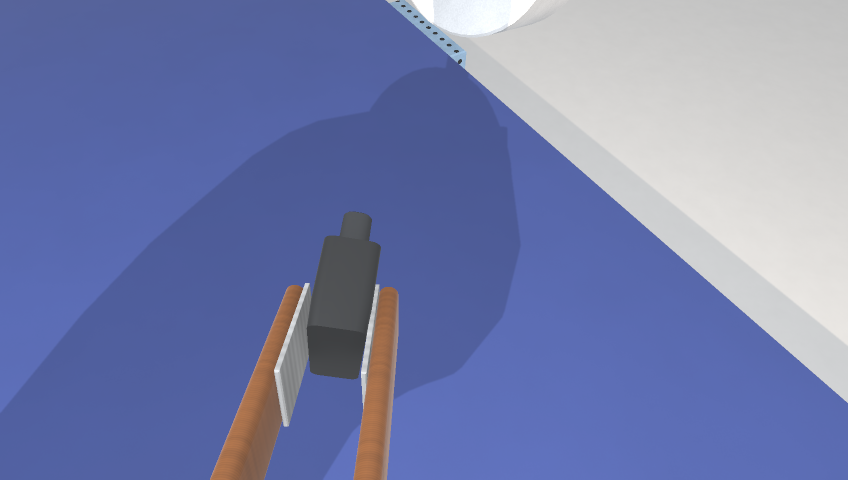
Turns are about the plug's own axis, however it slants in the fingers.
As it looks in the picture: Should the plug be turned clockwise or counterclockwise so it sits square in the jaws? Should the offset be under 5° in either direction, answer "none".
counterclockwise
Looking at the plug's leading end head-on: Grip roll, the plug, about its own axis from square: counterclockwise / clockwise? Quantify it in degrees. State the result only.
counterclockwise, 8.7°
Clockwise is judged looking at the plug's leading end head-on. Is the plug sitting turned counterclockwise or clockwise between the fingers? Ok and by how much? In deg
counterclockwise, 8.7°
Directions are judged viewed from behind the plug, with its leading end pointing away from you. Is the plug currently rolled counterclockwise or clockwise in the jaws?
clockwise
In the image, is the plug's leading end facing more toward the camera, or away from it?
away
